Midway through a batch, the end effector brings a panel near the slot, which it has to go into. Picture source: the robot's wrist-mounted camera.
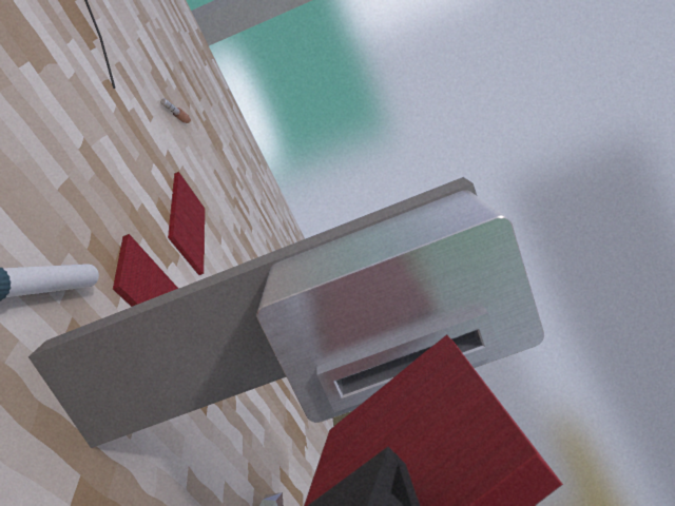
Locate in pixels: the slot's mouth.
[408, 364]
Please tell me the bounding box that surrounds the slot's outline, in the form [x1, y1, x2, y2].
[335, 330, 483, 396]
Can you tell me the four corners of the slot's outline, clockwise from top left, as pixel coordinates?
[335, 381], [477, 330], [483, 346], [342, 396]
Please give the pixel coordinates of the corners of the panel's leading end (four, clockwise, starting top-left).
[329, 429], [446, 334], [457, 346], [339, 441]
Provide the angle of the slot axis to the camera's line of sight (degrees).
32 deg
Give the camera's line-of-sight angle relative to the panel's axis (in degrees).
15 deg
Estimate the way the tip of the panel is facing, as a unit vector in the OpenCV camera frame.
[0.10, 0.01, 0.99]
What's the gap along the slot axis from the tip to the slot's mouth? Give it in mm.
8.3 mm
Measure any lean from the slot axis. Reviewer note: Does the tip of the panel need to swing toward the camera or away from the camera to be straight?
The tip needs to swing 20° toward the camera.
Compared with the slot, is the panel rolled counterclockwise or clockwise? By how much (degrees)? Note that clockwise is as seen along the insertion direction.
Counterclockwise, 19 deg
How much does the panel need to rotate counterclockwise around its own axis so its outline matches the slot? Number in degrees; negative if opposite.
-19
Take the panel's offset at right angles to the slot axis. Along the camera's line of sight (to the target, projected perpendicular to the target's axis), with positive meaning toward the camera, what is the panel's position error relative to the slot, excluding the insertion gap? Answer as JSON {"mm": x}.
{"mm": -1.4}
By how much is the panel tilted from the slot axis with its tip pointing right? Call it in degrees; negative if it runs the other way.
+2
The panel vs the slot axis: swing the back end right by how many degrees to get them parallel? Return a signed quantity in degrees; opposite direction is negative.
+2
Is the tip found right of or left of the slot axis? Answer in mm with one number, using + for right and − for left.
-6.7
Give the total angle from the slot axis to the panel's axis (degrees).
20 deg
